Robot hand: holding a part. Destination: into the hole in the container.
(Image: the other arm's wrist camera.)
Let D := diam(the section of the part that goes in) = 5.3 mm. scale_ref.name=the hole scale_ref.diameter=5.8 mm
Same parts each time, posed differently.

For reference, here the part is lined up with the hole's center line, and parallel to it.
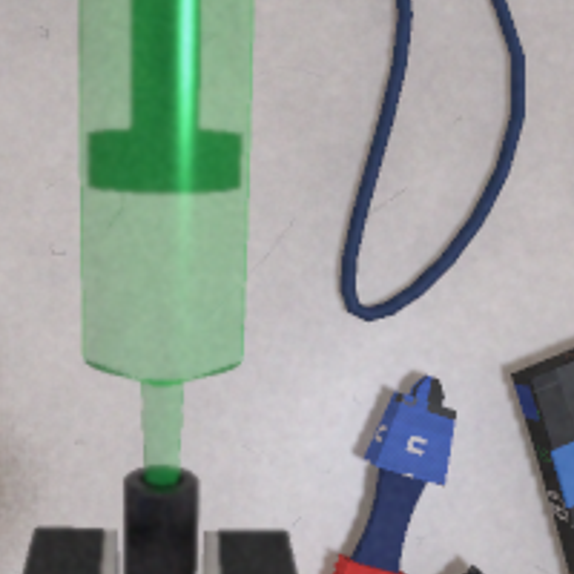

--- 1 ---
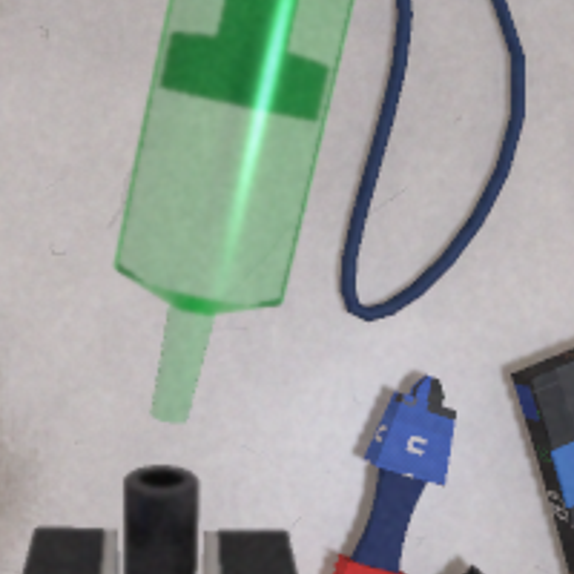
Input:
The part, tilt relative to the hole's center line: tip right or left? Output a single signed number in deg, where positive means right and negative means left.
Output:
-11
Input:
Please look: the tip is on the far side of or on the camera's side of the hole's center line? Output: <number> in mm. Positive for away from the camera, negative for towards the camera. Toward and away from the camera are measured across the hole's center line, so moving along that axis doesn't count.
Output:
-6.7
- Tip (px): (168, 417)

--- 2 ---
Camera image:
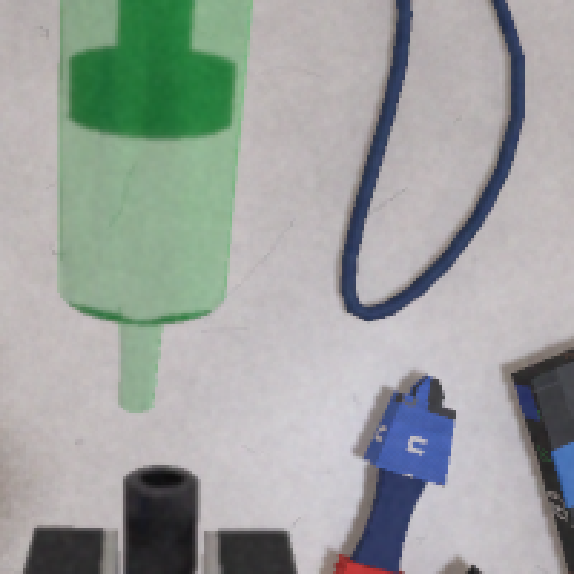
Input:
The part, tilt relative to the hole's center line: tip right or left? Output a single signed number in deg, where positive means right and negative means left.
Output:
-2
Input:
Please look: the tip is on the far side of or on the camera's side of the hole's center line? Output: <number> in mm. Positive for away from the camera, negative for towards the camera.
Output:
1.5
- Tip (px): (136, 404)

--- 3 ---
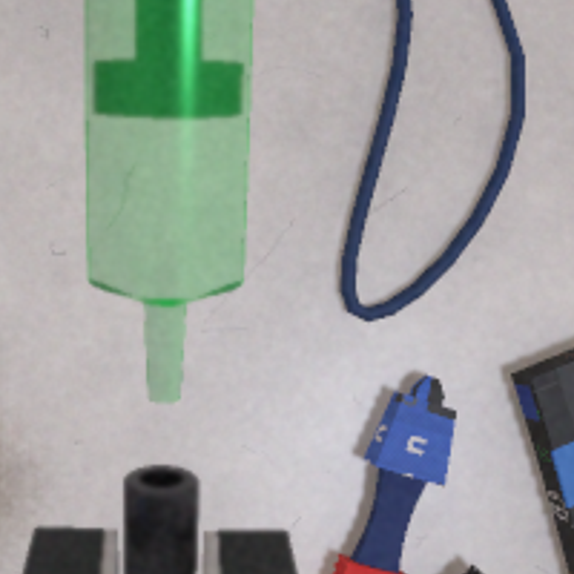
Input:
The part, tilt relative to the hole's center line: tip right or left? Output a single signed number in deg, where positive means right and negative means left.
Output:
0
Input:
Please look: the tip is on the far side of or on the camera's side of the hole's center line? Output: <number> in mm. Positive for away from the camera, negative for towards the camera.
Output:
6.8
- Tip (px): (164, 397)
